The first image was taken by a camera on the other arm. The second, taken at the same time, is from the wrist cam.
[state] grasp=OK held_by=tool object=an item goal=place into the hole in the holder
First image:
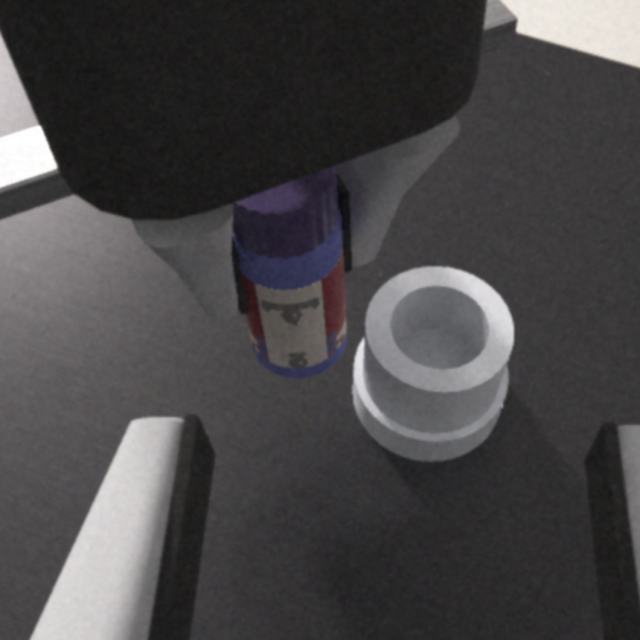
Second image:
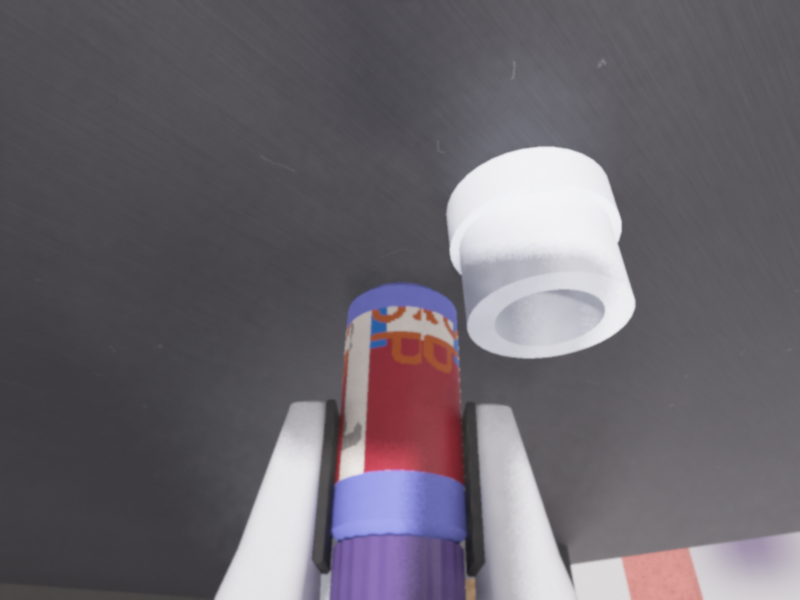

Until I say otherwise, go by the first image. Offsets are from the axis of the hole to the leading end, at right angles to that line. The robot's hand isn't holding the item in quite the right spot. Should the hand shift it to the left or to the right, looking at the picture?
It should shift it to the right.
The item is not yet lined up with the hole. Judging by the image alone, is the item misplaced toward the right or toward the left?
Toward the left
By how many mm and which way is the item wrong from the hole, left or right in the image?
30 mm left
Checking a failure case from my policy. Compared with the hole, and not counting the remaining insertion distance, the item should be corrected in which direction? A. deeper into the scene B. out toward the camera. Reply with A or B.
A
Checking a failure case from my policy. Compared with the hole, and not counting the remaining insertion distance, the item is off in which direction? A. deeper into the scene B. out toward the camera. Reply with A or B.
B
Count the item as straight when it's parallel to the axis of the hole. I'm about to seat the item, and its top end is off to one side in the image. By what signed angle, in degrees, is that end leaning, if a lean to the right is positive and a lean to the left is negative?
-3°
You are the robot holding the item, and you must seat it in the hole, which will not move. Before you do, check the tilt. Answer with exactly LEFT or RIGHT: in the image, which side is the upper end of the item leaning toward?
LEFT
